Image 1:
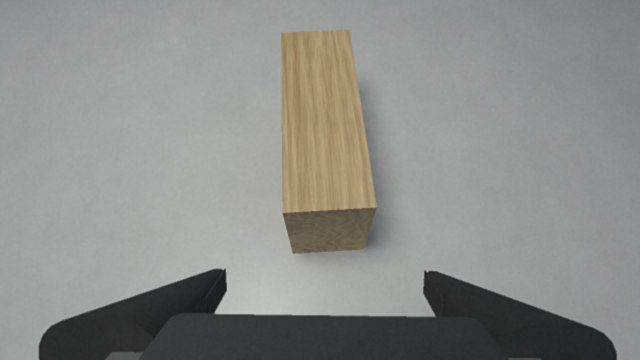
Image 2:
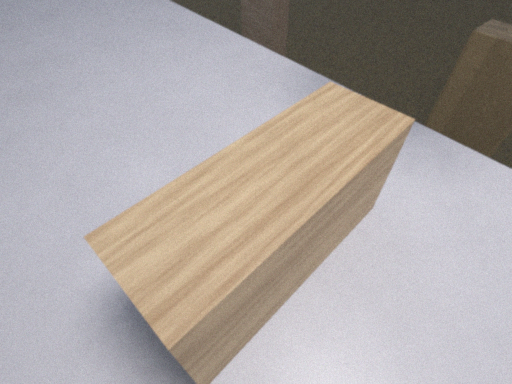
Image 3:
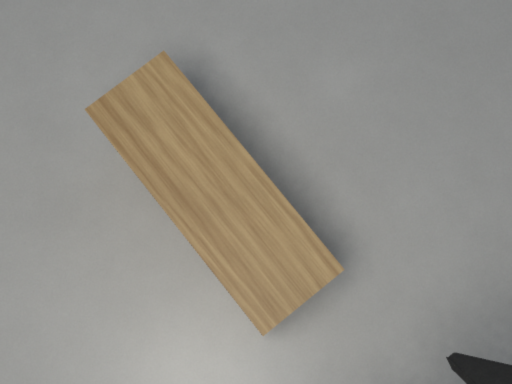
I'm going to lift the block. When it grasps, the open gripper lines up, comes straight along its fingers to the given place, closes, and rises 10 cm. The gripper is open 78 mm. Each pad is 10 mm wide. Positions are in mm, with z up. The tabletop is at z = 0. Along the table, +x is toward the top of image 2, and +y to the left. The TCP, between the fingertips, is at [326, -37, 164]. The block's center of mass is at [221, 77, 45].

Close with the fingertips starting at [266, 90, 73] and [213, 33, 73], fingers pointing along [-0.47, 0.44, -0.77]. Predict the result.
It's held firmly, and lifts cleanly.
